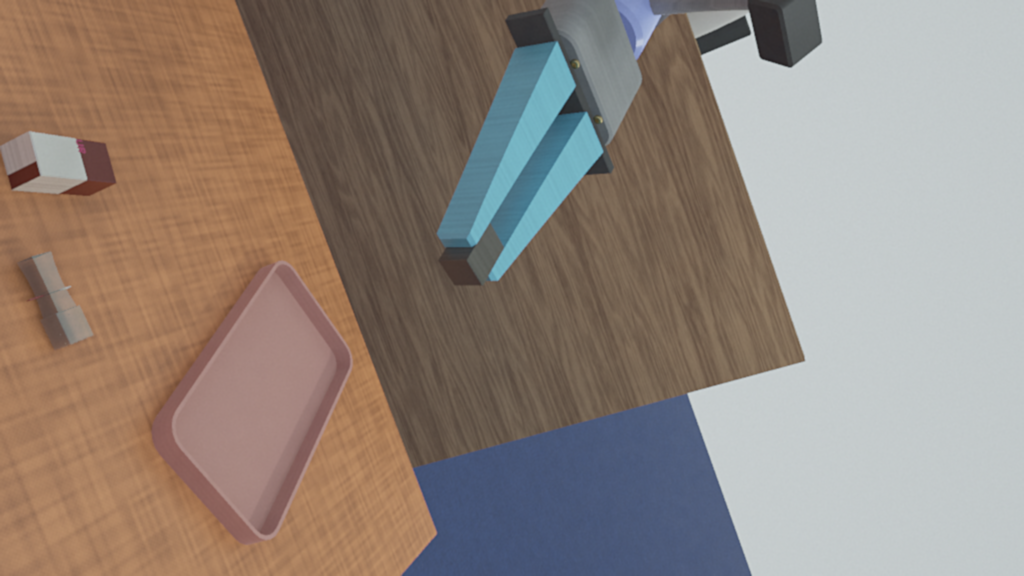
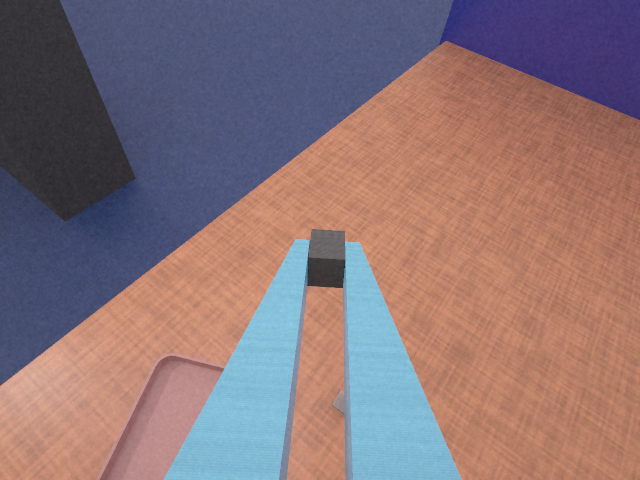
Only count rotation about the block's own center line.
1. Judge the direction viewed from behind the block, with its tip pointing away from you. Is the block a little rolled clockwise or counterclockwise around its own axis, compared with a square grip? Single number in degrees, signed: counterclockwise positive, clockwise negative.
-1.0
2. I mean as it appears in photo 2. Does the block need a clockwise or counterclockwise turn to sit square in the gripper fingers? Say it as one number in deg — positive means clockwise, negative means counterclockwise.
-1.0
